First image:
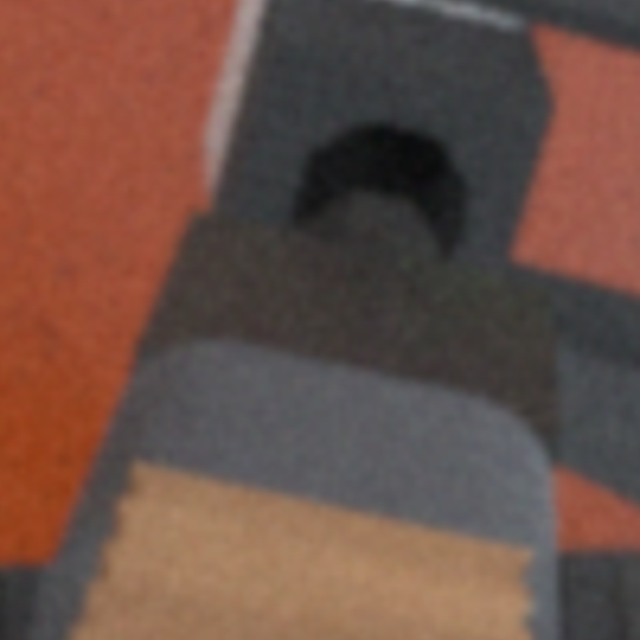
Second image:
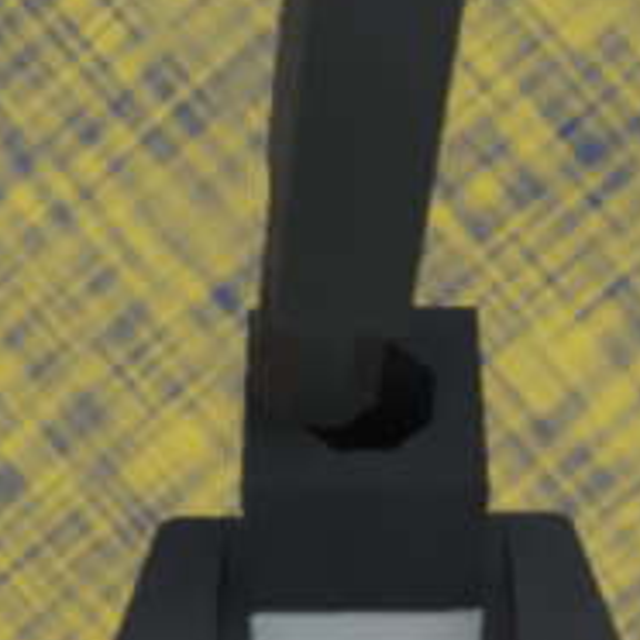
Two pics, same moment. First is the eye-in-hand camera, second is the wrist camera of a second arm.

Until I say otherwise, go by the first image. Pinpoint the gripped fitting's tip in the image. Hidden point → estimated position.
x=366, y=265
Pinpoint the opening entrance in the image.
x=381, y=205
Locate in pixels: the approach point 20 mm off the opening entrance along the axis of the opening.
x=404, y=361
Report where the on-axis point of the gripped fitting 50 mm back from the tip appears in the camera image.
x=311, y=575
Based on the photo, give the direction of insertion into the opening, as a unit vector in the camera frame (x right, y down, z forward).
[-0.04, -0.35, 0.94]
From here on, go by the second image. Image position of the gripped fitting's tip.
x=313, y=385
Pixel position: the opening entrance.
x=364, y=394
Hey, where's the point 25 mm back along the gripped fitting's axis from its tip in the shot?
x=360, y=29
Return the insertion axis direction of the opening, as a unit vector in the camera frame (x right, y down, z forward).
[-0.01, 0.69, 0.72]
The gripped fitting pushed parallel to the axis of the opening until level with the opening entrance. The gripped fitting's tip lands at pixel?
x=313, y=394
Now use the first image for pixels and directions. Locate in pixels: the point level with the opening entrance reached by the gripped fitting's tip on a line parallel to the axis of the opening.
x=365, y=259
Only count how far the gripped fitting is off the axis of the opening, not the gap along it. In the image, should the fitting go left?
No
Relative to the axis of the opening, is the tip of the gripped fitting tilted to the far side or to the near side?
far side
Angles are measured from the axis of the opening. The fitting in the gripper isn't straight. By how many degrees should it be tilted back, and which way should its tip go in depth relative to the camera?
9°, tip toward the camera
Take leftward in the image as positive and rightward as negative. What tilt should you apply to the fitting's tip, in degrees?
4°
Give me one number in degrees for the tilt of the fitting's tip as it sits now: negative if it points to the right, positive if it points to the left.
-4°
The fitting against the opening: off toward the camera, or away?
away
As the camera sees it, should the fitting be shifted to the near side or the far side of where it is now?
the near side
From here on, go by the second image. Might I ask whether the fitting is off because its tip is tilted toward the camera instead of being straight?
Yes
